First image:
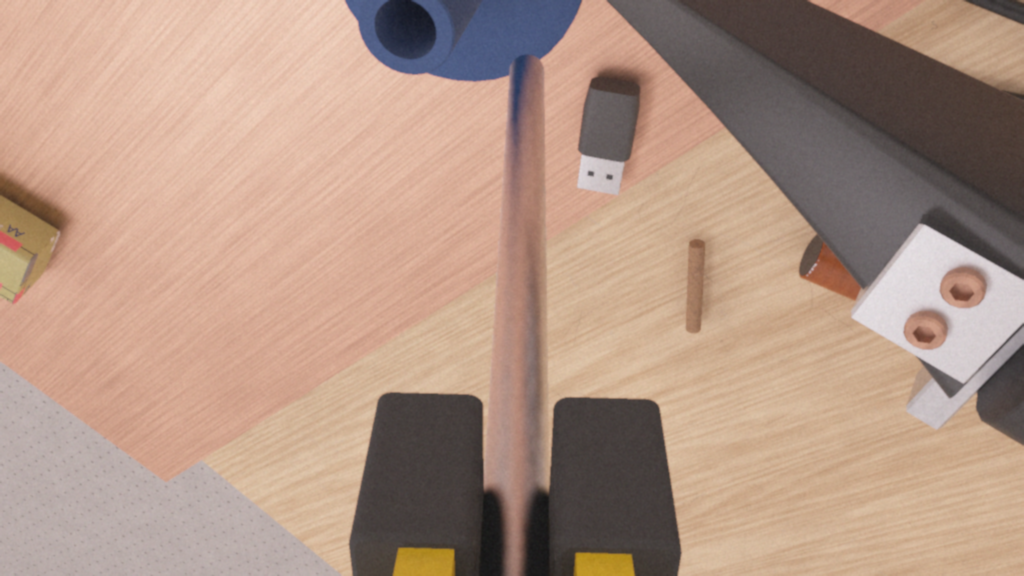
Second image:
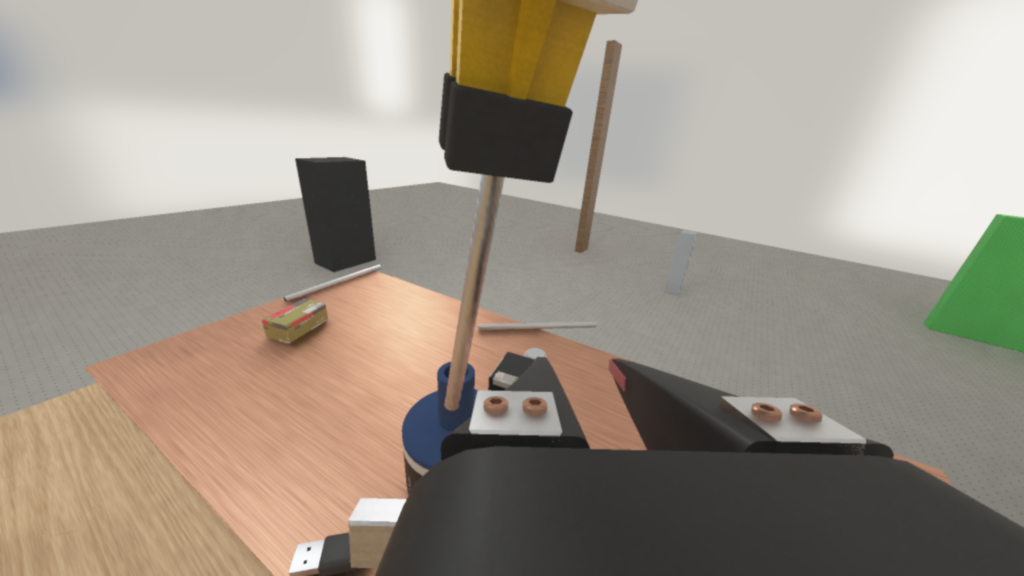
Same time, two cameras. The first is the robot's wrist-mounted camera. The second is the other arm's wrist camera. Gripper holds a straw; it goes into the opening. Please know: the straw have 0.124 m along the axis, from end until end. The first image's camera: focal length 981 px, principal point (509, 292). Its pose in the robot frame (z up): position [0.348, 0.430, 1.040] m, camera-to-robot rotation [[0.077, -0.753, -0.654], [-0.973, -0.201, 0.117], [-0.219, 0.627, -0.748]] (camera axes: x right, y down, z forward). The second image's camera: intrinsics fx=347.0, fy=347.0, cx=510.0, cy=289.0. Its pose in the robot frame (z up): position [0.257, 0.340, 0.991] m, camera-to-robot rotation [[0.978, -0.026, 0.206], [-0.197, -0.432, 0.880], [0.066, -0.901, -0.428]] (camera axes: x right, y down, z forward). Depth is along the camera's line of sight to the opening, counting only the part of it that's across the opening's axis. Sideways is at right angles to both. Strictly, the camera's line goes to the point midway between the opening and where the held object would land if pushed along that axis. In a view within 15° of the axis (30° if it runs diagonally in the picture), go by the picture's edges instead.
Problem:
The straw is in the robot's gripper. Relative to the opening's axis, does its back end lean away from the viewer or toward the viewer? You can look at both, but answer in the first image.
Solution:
Toward
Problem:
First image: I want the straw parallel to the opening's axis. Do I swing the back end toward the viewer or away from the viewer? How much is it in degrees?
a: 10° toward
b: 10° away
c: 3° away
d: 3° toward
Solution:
b
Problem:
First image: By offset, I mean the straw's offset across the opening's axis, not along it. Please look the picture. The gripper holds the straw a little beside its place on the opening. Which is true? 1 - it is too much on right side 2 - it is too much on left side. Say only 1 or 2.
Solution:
1
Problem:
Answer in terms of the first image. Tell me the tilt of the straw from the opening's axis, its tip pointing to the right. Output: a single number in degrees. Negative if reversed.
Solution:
-7
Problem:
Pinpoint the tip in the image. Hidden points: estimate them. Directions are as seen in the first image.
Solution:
(526, 71)
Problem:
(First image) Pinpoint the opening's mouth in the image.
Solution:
(405, 29)
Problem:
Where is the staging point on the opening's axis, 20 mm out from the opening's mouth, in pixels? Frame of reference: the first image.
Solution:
(370, 79)
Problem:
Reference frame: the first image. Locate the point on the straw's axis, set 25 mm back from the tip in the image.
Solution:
(525, 130)
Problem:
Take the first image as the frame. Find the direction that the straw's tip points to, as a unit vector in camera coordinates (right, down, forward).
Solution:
[0.02, -0.57, 0.82]
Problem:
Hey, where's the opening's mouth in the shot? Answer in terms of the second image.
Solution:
(456, 371)
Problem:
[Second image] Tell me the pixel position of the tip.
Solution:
(451, 404)
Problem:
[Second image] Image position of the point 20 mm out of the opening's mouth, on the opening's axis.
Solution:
(456, 338)
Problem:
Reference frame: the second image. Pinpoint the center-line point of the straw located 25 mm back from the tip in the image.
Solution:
(459, 365)
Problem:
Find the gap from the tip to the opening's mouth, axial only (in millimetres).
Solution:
1.5
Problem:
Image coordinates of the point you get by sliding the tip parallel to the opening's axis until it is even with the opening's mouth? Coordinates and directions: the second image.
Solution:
(451, 406)
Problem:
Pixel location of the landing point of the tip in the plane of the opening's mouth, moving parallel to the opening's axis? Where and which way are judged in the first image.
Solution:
(528, 67)
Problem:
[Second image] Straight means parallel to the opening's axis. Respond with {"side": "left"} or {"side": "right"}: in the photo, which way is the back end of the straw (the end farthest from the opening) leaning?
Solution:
{"side": "right"}
